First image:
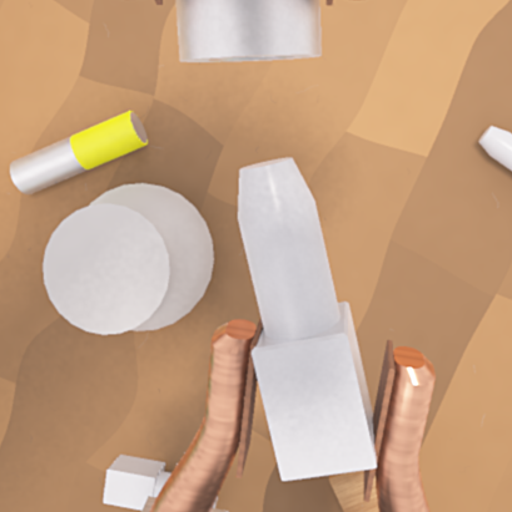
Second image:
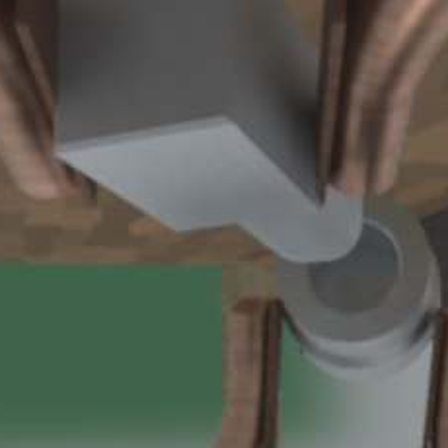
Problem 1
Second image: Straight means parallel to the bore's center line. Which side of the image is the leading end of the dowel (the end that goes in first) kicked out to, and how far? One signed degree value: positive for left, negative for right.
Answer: -10.6°
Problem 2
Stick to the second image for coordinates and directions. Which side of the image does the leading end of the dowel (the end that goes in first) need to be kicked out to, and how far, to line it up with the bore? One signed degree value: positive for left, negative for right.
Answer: 10.6°
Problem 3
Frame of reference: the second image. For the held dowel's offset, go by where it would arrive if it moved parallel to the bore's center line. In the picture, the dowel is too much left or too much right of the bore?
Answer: Too much left
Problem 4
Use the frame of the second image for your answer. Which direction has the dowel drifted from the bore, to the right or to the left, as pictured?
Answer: It has drifted to the left.
